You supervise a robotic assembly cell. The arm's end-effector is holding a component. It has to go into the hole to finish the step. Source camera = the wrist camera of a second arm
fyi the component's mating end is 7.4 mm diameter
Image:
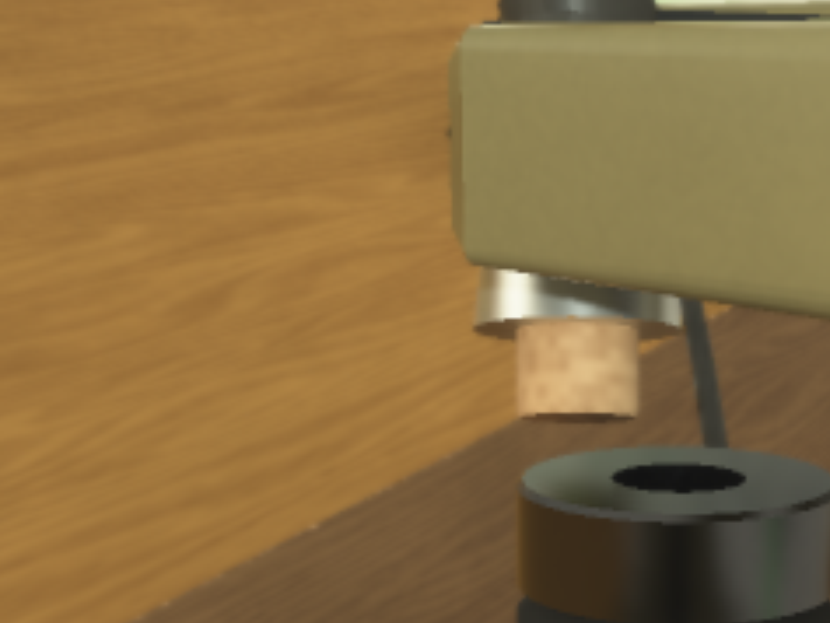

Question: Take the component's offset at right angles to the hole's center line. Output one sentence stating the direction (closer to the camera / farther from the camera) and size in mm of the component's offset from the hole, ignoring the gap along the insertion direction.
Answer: The component is 3.4 mm farther from the camera.
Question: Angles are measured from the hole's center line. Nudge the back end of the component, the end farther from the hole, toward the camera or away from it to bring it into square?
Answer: Toward the camera
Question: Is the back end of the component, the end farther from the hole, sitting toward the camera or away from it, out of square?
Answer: Away from it
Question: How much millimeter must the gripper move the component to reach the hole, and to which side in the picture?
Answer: 6.1 mm to the right
